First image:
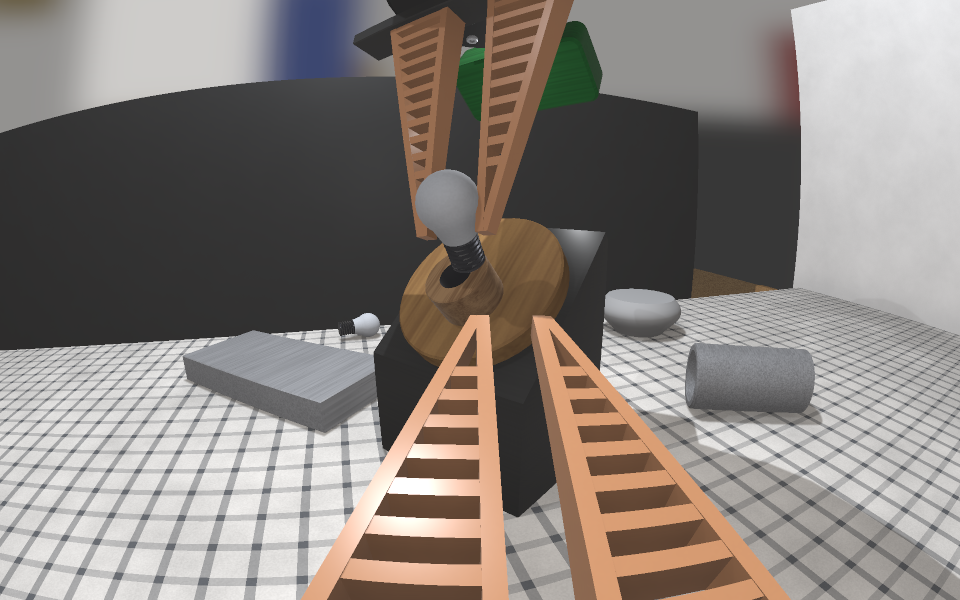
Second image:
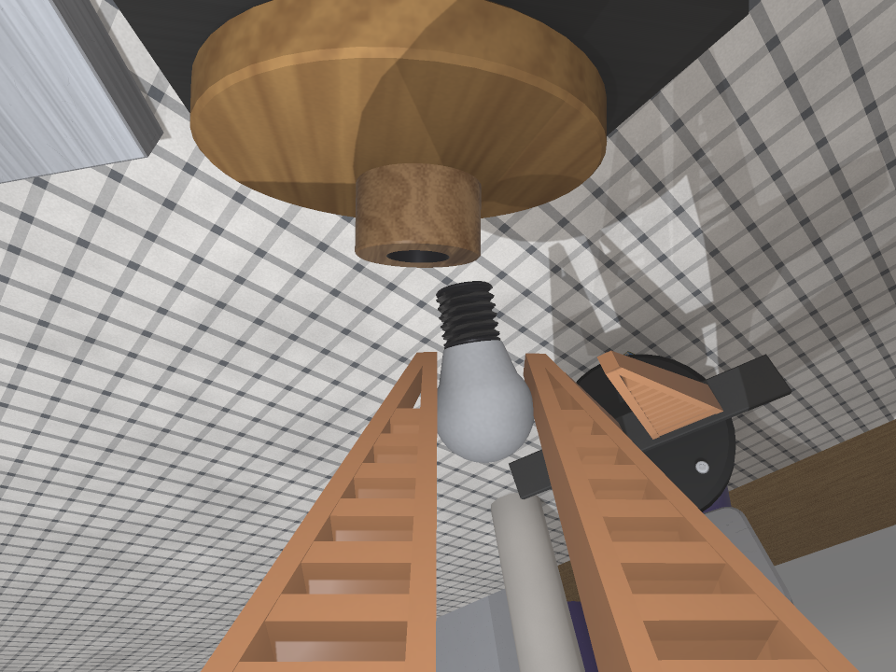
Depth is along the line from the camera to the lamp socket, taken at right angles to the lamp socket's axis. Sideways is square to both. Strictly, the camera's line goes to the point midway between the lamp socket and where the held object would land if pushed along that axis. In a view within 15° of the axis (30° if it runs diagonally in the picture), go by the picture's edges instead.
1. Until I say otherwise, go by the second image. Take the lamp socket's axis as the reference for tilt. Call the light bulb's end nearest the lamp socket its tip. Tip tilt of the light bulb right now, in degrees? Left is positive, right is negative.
+9°
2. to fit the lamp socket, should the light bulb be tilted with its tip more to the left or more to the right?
right
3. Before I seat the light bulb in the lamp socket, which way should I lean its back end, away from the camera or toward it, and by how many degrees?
Away from the camera, by 7 degrees.
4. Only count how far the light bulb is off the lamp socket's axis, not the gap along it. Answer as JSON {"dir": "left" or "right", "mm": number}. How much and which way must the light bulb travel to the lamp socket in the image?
{"dir": "left", "mm": 9}
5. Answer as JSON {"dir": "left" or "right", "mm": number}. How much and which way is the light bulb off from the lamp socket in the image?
{"dir": "right", "mm": 9}
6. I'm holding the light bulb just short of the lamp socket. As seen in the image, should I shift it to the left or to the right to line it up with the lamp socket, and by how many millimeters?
To the left, 9 mm
